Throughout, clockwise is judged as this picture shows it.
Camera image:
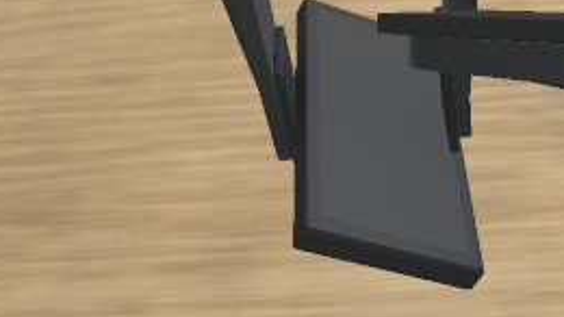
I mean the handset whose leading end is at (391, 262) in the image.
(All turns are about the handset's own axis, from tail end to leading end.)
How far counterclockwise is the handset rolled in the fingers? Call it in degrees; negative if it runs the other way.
-31

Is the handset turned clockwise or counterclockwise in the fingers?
Clockwise
